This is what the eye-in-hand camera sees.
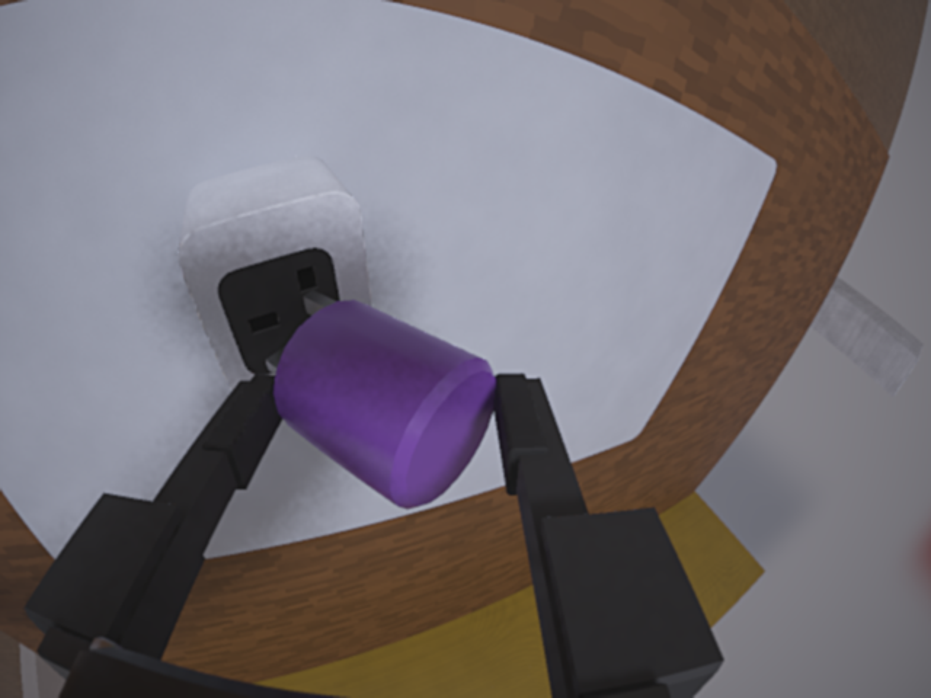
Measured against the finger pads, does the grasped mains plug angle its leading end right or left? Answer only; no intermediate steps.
left

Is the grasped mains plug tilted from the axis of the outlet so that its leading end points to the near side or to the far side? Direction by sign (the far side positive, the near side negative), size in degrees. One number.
1

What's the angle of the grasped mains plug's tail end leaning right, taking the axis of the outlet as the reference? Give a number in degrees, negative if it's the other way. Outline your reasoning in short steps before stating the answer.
Leading end at (294, 344)
50 mm back along its center line: (414, 417)
If it were straight, that would be at (336, 466)
The difference has a component of 91.7 px right
At about 4.0 px/mm, that's 91.7 / 4.0 = 22.9 mm
Its tail end leans asin(22.9 / 50) = 27° that way, so its leading end points left
=> 27

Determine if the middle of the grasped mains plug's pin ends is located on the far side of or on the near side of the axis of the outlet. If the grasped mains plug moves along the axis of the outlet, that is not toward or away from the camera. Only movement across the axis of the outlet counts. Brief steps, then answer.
Leading end at (294, 344), outlet at (286, 316)
Gap along the axis ≈ 8.6 mm
Pushed straight in, it lands at (289, 329)
Its miss has a component of 13.4 px to the far side
Scale that way ≈ 2.5 px/mm
Offset = 13.4 / 2.5 = 5.4 mm
=> far side
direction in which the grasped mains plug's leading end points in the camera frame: [-0.82, -0.38, 0.43]
